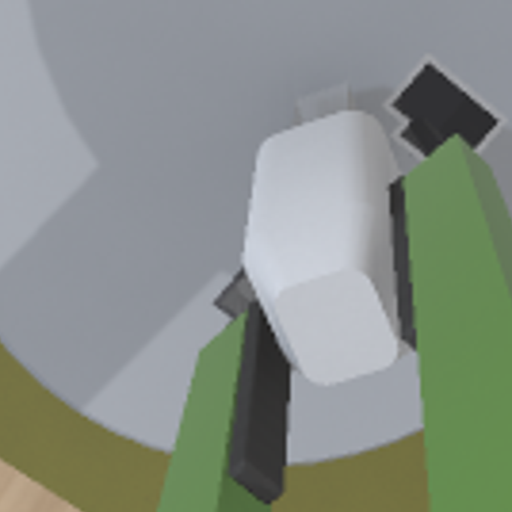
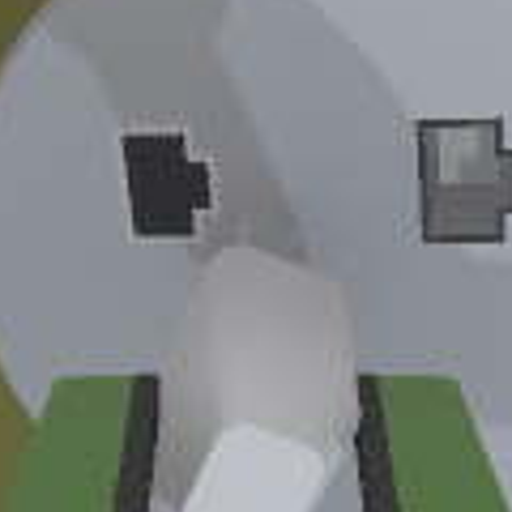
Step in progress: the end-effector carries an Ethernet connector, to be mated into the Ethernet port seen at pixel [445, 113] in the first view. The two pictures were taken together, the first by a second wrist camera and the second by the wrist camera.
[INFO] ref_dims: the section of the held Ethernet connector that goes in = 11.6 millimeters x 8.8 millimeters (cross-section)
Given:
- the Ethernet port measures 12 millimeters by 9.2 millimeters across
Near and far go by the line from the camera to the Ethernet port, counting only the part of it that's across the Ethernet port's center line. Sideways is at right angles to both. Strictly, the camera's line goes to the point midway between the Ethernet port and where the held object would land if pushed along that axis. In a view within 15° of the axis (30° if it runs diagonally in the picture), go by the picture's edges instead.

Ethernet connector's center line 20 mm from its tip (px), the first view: [337, 210]
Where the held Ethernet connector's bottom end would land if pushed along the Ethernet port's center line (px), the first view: [336, 129]
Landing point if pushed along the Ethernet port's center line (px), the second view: [256, 263]
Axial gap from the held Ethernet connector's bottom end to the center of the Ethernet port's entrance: 1.2 mm
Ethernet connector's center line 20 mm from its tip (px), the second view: [253, 356]
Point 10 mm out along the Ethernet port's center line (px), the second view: [133, 222]
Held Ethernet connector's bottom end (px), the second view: [253, 268]
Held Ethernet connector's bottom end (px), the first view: [337, 131]
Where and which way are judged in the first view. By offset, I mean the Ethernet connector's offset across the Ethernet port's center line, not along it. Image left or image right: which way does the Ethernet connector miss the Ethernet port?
Image left
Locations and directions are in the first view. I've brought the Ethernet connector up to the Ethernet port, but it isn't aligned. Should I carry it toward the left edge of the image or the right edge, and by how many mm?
The right edge, 13.5 mm
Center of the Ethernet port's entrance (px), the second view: [158, 185]
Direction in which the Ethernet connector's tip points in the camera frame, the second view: [0.00, -0.38, 0.92]
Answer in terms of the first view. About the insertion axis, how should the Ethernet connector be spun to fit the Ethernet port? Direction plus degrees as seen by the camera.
CCW 29°
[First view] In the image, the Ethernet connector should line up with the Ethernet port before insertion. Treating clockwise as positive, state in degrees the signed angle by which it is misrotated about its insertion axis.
+29°
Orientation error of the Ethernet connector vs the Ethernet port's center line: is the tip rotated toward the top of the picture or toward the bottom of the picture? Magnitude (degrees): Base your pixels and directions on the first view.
8 deg up
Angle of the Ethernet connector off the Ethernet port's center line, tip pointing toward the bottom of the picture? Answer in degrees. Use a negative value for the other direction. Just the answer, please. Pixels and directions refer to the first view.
-8
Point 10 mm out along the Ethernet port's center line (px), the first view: [463, 135]
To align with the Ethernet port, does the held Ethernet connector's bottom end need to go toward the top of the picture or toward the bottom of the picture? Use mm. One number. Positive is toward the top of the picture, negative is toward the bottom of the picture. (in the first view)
1.5
